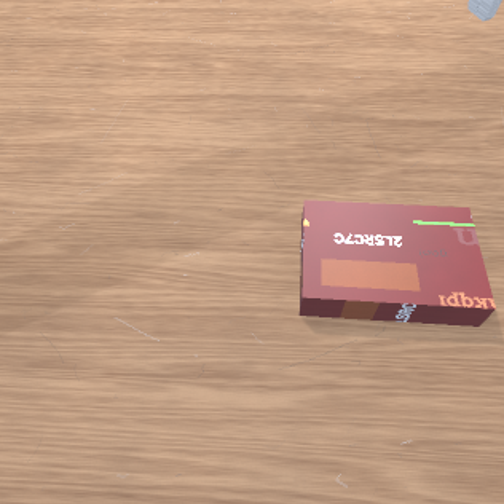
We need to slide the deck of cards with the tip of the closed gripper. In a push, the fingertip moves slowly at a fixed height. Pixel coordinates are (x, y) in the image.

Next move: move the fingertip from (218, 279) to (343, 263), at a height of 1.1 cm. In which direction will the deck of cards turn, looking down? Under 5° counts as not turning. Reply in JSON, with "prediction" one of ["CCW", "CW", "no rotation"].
{"prediction": "no rotation"}
